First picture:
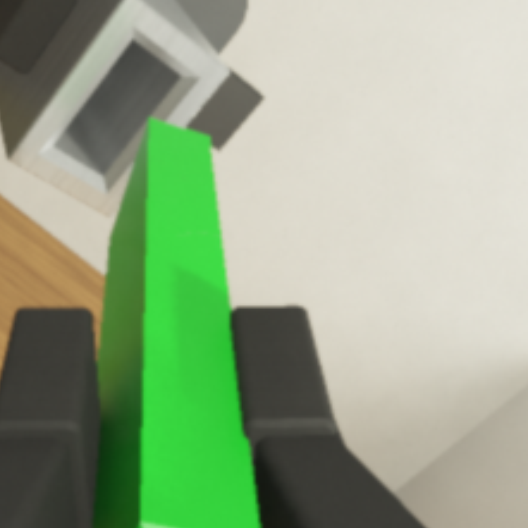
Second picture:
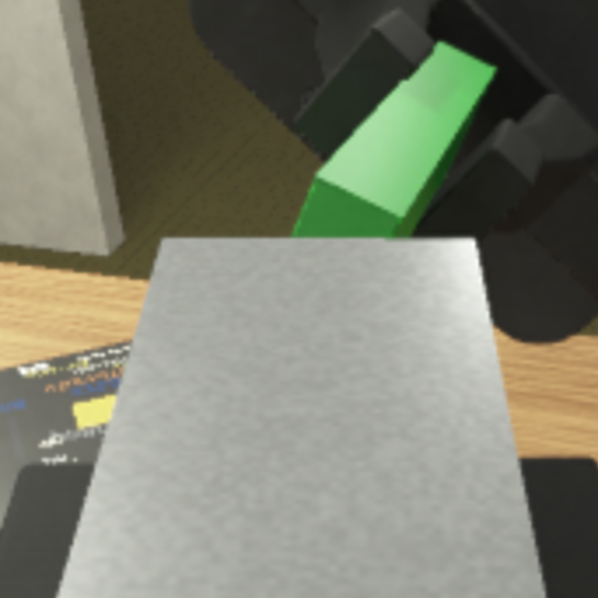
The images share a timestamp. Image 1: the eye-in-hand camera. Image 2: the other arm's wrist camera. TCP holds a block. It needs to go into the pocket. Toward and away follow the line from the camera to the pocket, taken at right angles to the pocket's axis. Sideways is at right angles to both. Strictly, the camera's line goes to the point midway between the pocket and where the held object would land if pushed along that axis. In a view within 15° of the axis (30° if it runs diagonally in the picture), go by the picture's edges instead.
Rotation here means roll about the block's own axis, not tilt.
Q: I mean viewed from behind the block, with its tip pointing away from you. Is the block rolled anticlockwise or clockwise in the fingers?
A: clockwise

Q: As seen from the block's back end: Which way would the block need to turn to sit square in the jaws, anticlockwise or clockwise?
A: anticlockwise
